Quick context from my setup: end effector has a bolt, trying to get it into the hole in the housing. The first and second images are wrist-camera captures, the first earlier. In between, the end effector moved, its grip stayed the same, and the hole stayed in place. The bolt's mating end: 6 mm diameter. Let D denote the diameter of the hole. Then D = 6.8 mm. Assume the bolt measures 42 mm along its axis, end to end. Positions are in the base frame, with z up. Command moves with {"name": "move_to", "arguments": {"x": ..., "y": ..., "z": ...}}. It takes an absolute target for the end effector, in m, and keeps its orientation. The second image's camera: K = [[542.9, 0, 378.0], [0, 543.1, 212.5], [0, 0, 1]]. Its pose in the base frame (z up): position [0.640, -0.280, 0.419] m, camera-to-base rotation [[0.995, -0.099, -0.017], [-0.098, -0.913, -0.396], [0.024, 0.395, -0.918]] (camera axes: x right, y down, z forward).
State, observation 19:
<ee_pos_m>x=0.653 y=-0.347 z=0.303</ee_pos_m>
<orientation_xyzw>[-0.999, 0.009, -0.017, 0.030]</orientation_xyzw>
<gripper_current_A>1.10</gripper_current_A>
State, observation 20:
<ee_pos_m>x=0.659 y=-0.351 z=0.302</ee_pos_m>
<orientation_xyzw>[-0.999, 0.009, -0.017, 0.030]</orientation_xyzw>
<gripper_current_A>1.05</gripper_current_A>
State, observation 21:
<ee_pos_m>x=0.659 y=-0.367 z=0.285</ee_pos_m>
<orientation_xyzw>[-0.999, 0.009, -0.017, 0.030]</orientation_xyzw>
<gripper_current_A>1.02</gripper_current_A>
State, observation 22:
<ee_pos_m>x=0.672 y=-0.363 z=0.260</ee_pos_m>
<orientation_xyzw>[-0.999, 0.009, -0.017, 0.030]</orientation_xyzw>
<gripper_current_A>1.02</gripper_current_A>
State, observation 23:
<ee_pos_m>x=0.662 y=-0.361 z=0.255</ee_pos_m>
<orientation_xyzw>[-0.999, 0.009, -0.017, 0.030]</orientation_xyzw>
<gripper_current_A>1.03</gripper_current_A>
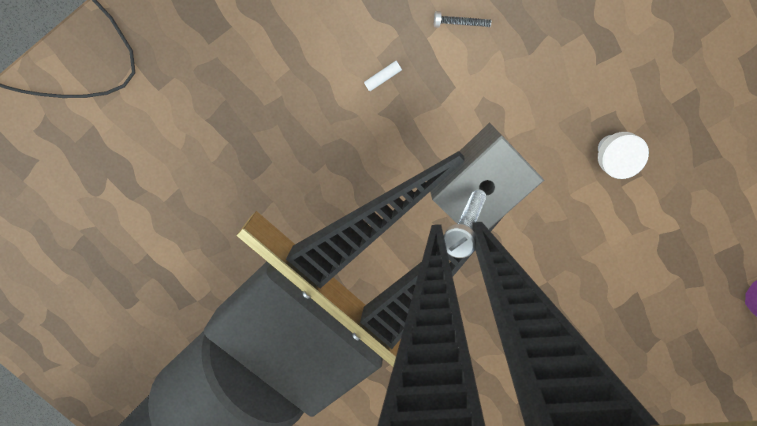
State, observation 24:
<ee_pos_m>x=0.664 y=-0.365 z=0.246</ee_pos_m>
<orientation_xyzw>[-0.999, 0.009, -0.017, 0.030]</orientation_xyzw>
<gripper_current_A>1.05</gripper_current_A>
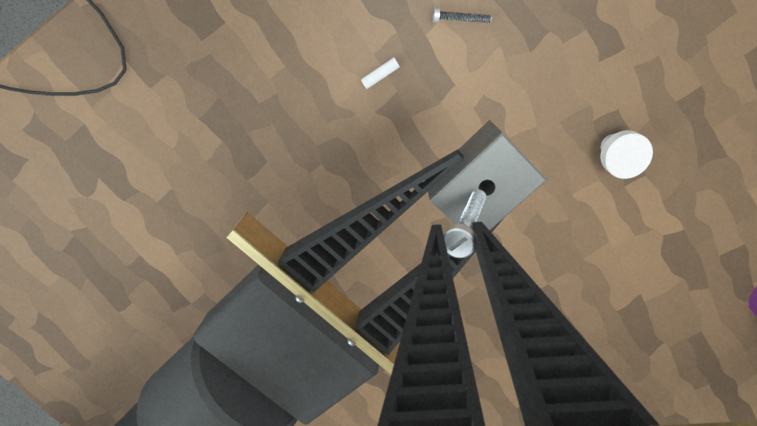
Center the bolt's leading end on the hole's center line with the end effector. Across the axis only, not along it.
{"name": "move_to", "arguments": {"x": 0.667, "y": -0.362, "z": 0.246}}
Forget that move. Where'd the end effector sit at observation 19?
x=0.653 y=-0.347 z=0.303
